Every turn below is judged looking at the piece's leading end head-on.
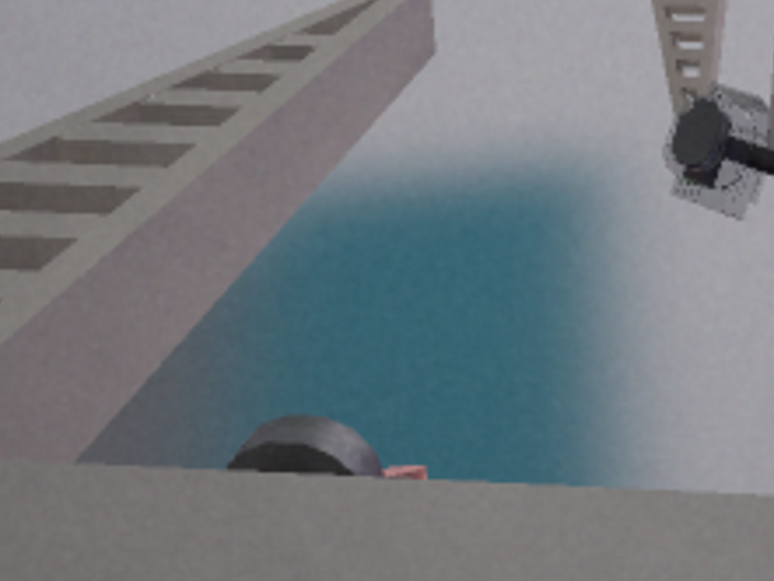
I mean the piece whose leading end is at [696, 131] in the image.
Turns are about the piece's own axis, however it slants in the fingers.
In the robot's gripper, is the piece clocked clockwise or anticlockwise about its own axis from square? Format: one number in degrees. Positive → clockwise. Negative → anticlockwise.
14
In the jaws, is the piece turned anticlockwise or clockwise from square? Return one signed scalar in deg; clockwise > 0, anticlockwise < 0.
14
